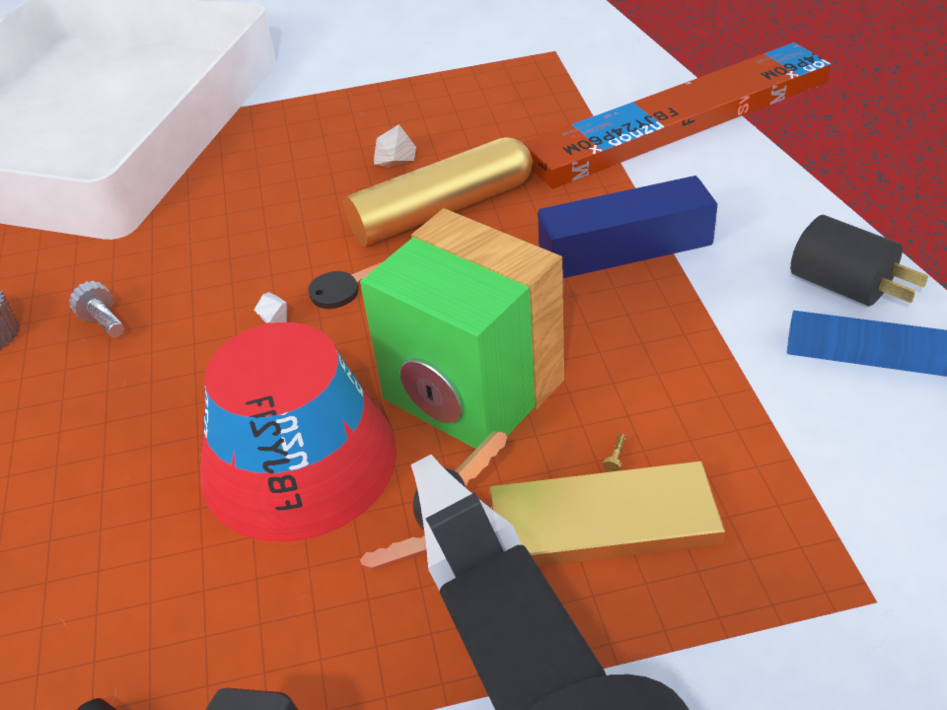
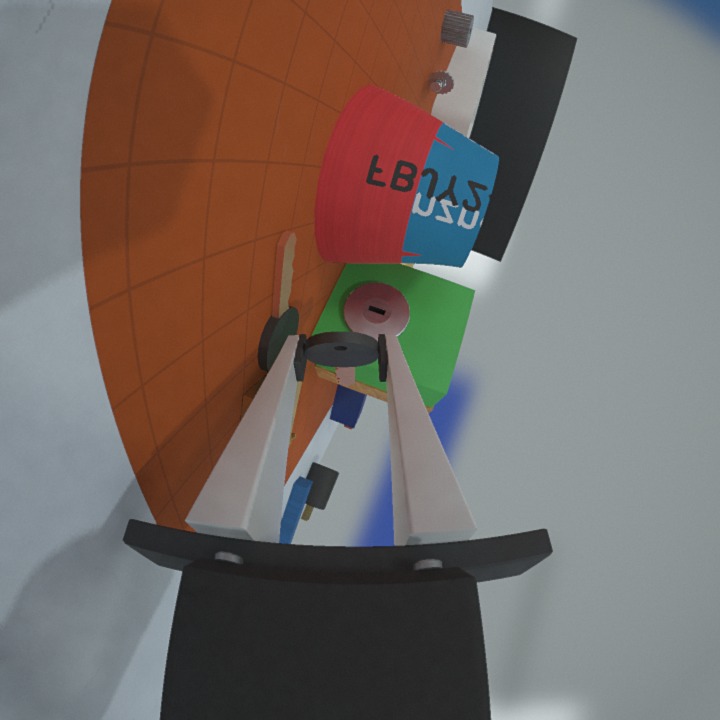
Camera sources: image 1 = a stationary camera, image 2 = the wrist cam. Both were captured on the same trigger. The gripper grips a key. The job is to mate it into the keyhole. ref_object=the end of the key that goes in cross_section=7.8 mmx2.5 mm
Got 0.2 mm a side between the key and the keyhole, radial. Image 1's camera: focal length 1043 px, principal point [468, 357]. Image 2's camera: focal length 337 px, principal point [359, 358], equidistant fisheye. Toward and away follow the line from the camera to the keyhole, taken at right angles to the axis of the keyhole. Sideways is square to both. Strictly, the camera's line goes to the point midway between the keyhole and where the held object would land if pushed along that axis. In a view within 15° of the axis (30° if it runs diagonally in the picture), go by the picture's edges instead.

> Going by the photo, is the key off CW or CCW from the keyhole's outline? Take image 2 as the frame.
It's off 21° CCW.
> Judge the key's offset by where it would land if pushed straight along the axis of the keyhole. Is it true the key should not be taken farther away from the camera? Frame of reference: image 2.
No
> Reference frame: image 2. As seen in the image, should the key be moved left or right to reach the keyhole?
Right
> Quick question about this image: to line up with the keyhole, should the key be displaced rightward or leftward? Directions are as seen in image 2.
It should be displaced rightward.
